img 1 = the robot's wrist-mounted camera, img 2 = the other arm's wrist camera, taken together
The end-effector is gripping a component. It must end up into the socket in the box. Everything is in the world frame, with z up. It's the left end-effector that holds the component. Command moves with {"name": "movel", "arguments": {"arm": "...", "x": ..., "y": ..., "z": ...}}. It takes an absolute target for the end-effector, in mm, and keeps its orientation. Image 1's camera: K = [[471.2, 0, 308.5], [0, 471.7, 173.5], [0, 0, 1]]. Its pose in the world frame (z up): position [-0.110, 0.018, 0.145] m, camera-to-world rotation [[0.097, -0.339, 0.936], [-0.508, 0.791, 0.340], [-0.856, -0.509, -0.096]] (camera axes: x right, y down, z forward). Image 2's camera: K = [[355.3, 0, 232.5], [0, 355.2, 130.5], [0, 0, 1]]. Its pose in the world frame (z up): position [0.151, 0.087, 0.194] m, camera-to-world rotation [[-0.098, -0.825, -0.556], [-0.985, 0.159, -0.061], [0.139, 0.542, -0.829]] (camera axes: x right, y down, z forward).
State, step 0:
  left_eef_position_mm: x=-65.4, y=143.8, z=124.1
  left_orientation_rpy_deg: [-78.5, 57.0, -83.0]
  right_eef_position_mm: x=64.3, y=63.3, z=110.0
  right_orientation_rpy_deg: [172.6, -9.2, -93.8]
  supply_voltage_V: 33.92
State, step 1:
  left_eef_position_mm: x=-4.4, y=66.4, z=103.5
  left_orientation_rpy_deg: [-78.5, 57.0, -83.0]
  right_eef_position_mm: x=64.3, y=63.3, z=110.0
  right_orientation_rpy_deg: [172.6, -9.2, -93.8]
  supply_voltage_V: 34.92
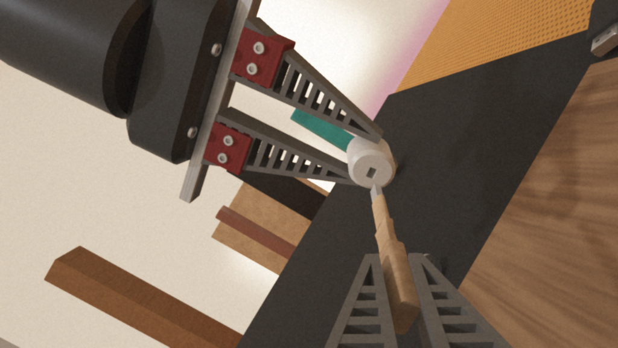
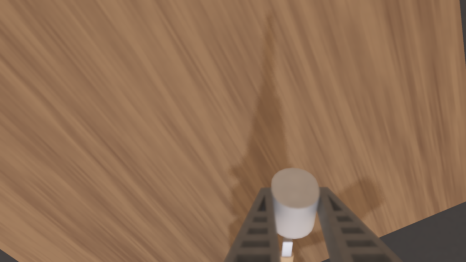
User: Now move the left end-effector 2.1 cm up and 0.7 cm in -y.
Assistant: {"name": "movel", "arguments": {"arm": "left", "x": -4.4, "y": 59.4, "z": 124.5}}
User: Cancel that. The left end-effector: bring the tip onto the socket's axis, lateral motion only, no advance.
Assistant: {"name": "movel", "arguments": {"arm": "left", "x": -4.4, "y": 66.6, "z": 103.5}}
